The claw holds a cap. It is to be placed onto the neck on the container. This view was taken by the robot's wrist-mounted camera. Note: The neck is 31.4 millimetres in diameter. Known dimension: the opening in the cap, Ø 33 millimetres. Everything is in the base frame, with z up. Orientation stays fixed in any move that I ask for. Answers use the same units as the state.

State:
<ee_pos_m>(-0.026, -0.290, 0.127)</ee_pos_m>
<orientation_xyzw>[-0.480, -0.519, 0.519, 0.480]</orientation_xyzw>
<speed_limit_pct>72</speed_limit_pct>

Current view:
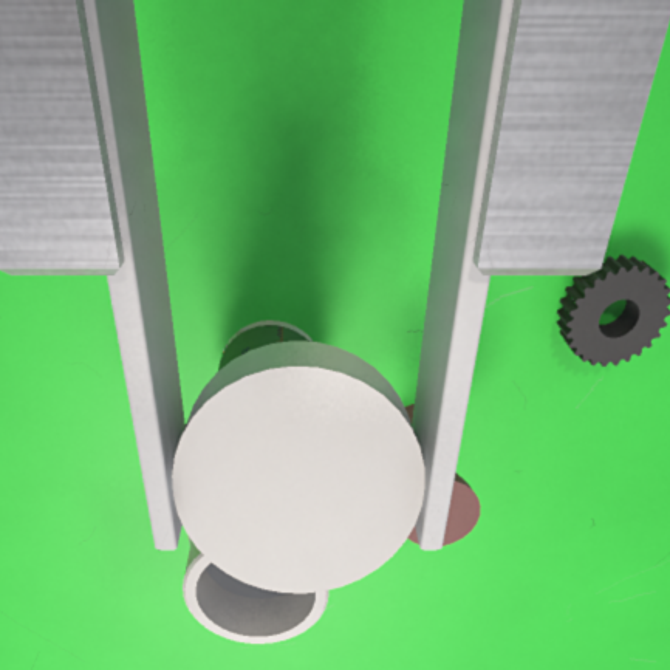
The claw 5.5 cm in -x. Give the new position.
(-0.081, -0.290, 0.127)
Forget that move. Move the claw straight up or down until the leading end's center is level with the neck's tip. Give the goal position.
(-0.026, -0.290, 0.117)
